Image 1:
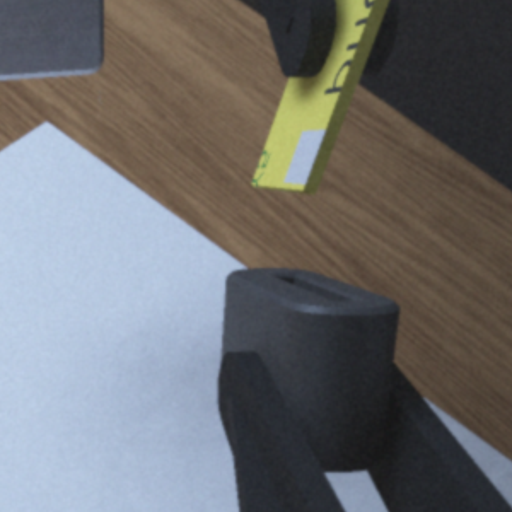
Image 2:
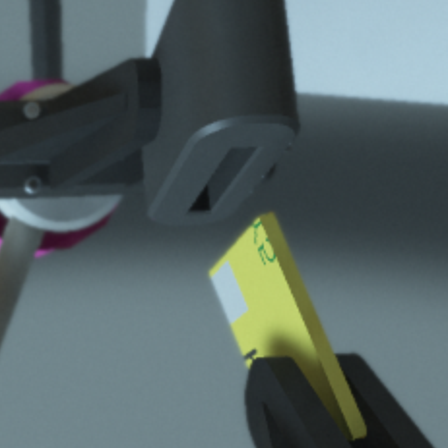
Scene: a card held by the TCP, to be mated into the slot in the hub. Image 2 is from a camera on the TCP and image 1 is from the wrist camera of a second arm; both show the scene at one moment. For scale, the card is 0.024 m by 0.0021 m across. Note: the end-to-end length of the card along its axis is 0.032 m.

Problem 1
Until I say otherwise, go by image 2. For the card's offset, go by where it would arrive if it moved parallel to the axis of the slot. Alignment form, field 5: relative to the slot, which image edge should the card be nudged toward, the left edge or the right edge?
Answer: Left edge

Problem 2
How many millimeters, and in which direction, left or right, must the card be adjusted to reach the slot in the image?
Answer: 2 mm, left

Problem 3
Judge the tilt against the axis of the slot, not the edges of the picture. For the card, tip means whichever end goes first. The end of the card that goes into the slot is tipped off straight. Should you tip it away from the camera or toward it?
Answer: away

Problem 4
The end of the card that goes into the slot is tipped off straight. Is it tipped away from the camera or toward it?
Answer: toward

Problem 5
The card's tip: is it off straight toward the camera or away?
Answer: Toward, by 5.6°.

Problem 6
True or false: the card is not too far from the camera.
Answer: True

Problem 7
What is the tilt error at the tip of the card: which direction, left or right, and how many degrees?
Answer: Left, 15.8°

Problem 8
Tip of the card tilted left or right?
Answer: Left

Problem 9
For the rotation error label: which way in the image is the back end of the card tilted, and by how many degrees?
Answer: Right, 15.8°
